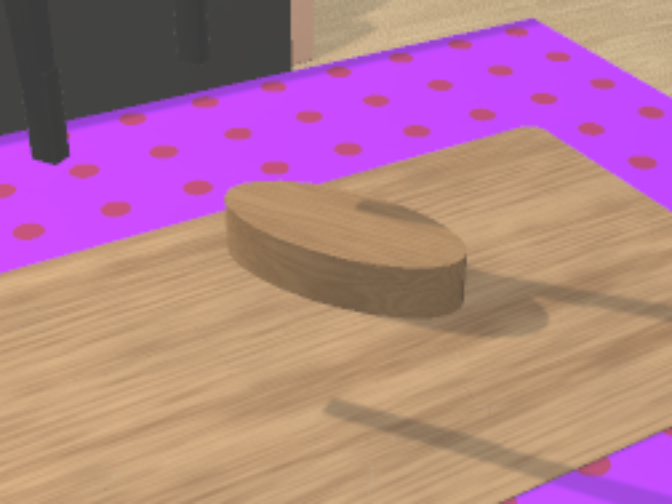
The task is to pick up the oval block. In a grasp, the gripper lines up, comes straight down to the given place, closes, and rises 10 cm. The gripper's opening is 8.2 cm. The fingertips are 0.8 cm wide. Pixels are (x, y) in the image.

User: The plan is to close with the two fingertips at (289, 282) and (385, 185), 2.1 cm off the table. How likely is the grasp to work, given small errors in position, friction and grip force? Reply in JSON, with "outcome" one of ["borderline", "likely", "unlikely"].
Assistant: {"outcome": "borderline"}
